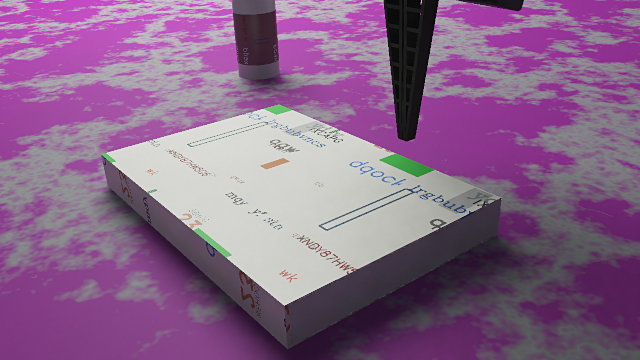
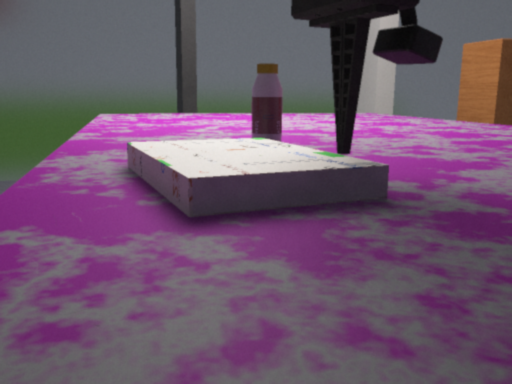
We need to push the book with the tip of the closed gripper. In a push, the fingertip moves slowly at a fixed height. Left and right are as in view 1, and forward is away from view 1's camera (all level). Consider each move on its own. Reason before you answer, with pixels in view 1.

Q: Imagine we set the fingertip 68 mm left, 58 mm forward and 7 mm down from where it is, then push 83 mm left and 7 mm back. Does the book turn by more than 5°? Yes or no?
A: Center of mass: (282, 191)
Path: (311, 122) to (206, 129)
Looking along the push, its line passes 120 mm right of the center of mass.
Pushing on the right turns it counterclockwise.
Answer: Yes

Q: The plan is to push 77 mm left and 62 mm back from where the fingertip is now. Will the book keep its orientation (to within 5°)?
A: Center of mass: (282, 191)
Path: (406, 138) to (293, 180)
Looking along the push, its line passes 3 mm left of the center of mass.
That leaves almost no lever to turn it.
Answer: Yes.

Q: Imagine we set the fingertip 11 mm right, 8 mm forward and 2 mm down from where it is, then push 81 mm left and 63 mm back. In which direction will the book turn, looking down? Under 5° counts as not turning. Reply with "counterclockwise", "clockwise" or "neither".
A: Center of mass: (282, 191)
Path: (420, 136) to (305, 178)
Looking along the push, its line passes 2 mm left of the center of mass.
That leaves almost no lever to turn it.
Answer: neither

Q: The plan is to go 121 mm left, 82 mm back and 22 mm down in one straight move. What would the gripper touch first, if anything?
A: Path of the gripper's tip: (406, 138) to (220, 231)
Height above the table: 17 mm to -5 mm
After 30 mm, a finger hits the book at (363, 140).
Answer: The book

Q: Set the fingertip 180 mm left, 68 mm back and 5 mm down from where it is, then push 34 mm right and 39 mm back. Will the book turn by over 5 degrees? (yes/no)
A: Center of mass: (282, 191)
Path: (125, 197) to (165, 228)
Looking along the push, its line passes 75 mm right of the center of mass.
The fingertip meets that side 87° from head-on, so it slides along it, and the force ends up near the center of mass.
Answer: no

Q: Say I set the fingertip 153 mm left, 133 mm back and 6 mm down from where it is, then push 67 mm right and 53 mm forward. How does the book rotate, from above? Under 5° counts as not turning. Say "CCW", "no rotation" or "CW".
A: Center of mass: (282, 191)
Path: (142, 256) to (278, 203)
Looking along the push, its line passes 12 mm right of the center of mass.
Pushing on the right turns it counterclockwise.
Answer: CCW
